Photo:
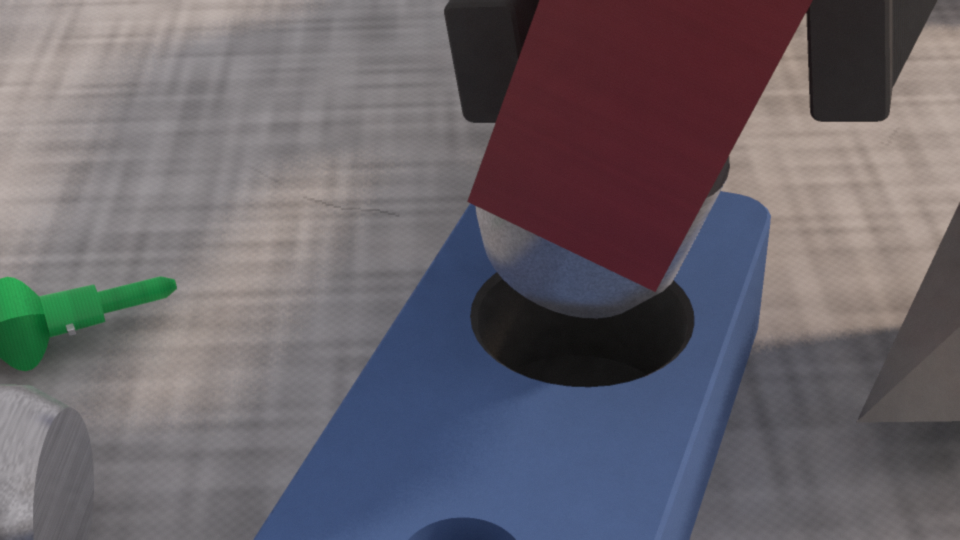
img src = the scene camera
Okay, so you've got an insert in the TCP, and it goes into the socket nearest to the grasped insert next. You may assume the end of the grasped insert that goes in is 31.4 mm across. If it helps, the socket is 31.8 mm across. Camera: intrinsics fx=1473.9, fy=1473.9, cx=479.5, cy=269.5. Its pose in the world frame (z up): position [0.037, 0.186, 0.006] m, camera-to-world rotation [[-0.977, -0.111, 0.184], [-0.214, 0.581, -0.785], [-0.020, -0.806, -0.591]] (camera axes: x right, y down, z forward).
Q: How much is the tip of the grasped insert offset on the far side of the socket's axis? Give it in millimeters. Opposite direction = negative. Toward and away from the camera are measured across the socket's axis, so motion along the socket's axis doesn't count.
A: +1
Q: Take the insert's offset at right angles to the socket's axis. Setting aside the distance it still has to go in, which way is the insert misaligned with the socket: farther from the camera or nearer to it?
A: Farther
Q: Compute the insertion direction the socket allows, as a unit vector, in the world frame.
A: [0.00, 0.00, -1.00]
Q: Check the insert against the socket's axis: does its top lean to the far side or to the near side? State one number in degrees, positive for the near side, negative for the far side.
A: +4
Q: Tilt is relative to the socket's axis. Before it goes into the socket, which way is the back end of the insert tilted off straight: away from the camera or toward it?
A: The back end is tilted 4° toward the camera.
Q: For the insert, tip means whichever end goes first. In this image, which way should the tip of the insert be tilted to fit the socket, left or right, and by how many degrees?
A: Right, 18 degrees
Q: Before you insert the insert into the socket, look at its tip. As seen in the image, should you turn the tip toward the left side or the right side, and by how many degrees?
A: The right side, 18 degrees
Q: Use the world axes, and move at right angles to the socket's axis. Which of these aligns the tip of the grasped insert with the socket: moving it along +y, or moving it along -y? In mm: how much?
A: 0 mm
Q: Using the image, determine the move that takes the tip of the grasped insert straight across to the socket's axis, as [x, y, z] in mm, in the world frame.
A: [-2.7, 0.2, 0.0]
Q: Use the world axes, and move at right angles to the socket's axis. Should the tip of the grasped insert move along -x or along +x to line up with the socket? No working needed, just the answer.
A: -x
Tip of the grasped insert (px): (565, 256)
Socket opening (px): (581, 314)
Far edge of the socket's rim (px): (582, 252)
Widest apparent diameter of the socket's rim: 210 px
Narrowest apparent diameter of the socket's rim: 129 px
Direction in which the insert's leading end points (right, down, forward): [-0.29, 0.71, 0.64]
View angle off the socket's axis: 52 degrees
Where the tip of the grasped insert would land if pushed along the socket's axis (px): (564, 311)
